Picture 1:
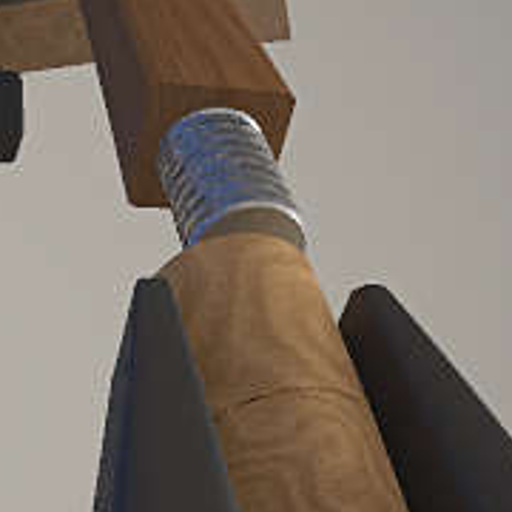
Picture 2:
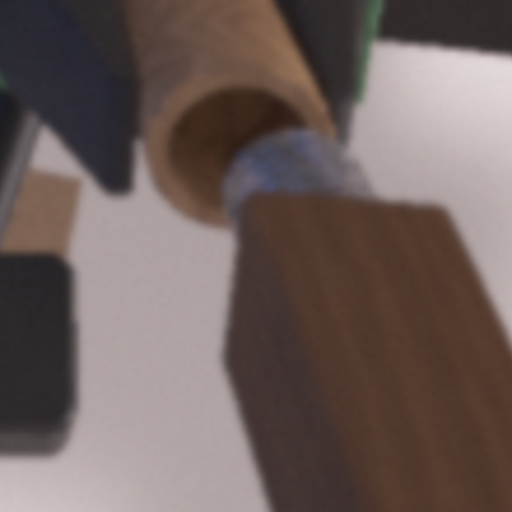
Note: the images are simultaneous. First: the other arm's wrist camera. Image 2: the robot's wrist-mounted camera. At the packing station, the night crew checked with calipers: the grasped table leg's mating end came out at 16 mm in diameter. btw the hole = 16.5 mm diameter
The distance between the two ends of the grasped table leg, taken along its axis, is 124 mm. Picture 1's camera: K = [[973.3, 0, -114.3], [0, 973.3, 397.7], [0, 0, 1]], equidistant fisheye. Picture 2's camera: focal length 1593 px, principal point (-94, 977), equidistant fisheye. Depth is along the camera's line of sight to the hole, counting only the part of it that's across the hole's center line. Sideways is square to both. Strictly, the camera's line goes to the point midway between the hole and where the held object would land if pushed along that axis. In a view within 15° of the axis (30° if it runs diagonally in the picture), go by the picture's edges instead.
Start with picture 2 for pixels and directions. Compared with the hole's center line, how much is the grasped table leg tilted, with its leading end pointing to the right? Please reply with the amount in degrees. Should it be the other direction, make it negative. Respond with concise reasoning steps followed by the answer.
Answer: Leading end at (293, 190)
50 mm back along its center line: (401, 459)
If it were straight, that would be at (389, 457)
The difference has a component of 10.6 px to the right
At about 11.61 px/mm, that's 10.6 / 11.61 = 0.9 mm
Its back end leans asin(0.9 / 50) = 1° that way, so its leading end points to the left
Final answer: -1
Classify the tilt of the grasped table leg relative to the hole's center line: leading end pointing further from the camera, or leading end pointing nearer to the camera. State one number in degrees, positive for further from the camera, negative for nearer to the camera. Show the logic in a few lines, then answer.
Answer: Leading end at (293, 190)
50 mm back along its center line: (401, 459)
If it were straight, that would be at (389, 457)
The difference has a component of 4.8 px further from the camera
At about 9.24 px/mm, that's 4.8 / 9.24 = 0.5 mm
Its back end leans asin(0.5 / 50) = 1° that way, so its leading end points nearer to the camera
Final answer: -1
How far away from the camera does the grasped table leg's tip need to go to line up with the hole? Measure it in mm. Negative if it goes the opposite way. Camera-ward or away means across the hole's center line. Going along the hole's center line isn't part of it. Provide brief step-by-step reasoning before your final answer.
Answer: Picture 2: leading end at (293, 190), hole at (240, 151)
Picture 1: leading end at (249, 253), hole at (227, 302)
Let g be the gap along the axis, d the offset away from picture 2's camera, and s the offset to the right in picture 2
s ≈ 4.0 mm
In picture 2 it looks 5.8 mm out along the axis: 0.45 g + 0.89 d - 0.02 s = 5.8
In picture 1 it looks 4.8 mm out along the axis: 0.73 g + 0.42 d - 0.54 s = 4.8
Solving: g = 8.1 mm, d = 2.5 mm
Final answer: -2.5
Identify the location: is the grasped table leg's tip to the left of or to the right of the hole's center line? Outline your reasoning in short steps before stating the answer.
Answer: Leading end at (293, 190), hole at (240, 151)
Gap along the axis ≈ 8.0 mm
Pushed straight in, it lands at (281, 159)
Its miss has a component of 35.5 px to the right
Scale that way ≈ 8.8 px/mm
Offset = 35.5 / 8.8 = 4.0 mm
Final answer: right
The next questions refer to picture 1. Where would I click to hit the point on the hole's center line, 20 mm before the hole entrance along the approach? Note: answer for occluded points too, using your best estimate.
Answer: (189, 195)
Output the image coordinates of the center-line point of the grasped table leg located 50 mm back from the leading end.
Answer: (168, 49)
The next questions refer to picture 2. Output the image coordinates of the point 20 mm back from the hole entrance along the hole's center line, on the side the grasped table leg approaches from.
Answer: (268, 233)
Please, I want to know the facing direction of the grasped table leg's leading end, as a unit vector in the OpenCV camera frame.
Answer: [0.00, -0.82, 0.57]
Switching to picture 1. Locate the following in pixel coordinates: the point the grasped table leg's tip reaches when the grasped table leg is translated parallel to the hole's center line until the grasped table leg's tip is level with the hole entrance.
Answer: (266, 299)
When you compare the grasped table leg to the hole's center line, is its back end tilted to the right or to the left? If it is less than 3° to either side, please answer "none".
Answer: none
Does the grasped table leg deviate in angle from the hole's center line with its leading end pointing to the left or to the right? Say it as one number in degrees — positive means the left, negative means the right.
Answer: 1
